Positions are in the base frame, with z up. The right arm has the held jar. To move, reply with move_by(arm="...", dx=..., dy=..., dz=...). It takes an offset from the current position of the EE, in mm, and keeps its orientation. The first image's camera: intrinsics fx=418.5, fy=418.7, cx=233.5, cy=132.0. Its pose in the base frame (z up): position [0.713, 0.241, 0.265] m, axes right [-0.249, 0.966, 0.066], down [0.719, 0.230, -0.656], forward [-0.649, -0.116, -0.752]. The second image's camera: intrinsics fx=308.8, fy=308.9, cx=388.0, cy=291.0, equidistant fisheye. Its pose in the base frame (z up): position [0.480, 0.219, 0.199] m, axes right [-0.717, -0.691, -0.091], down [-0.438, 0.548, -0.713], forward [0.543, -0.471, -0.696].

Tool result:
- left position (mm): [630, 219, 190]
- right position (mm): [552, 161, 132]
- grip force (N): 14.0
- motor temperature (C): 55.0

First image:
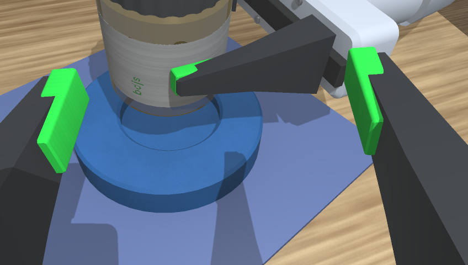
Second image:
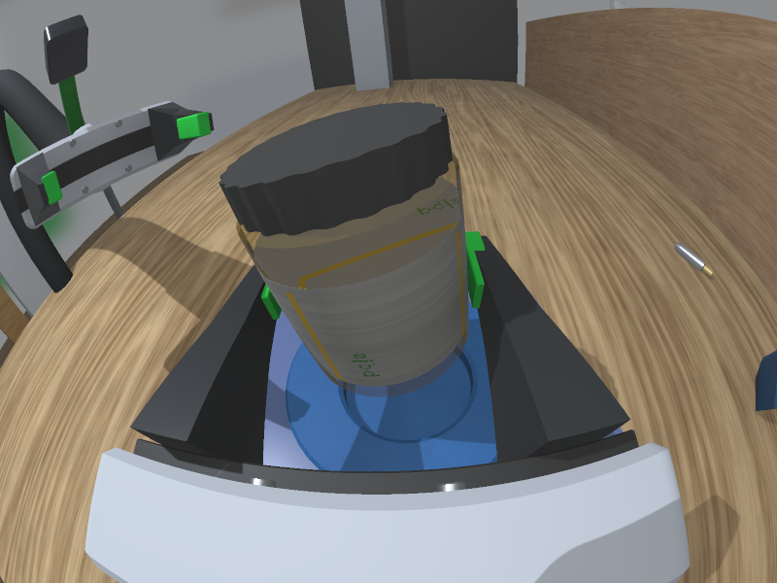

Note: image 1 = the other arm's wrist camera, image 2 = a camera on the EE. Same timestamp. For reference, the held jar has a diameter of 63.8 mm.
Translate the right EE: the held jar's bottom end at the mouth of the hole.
move_by(arm="right", dx=-6, dy=-2, dz=-35)
